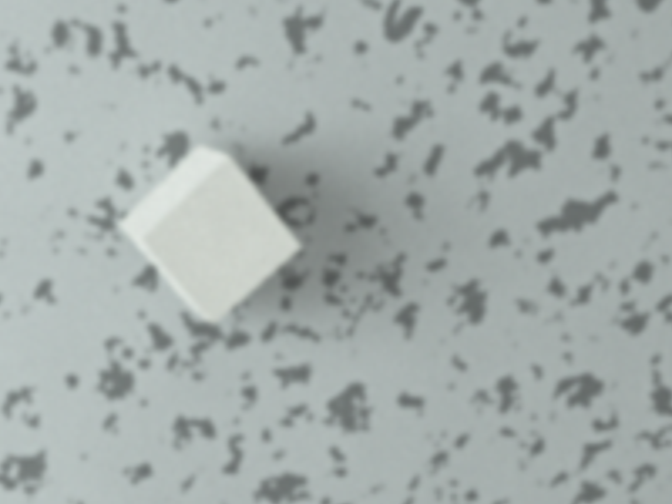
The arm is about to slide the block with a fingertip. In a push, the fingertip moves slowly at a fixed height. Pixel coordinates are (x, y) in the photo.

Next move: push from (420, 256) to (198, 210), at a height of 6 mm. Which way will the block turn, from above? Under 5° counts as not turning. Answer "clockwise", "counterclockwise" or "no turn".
counterclockwise
